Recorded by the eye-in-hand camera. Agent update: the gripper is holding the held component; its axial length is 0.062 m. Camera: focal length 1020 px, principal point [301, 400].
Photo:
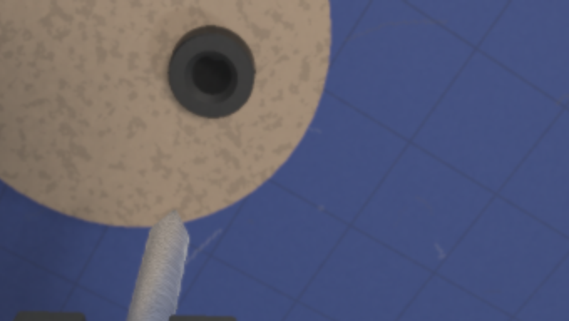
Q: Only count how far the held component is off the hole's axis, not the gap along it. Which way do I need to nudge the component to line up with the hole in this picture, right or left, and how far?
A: Right, 1.1 mm

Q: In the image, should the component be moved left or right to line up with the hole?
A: Right

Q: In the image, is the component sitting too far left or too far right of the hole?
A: Left

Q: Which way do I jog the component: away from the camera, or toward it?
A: away

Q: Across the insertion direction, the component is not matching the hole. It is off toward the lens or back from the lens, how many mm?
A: Toward the lens, 2.8 mm.
